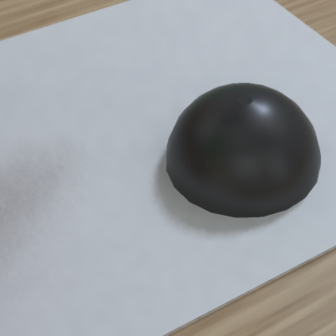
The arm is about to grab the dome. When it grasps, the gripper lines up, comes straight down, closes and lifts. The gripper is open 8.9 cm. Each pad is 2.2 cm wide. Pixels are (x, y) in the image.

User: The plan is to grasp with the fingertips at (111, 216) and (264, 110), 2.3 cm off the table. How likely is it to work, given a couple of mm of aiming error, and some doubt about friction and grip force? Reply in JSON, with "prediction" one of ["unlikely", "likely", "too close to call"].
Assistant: {"prediction": "unlikely"}
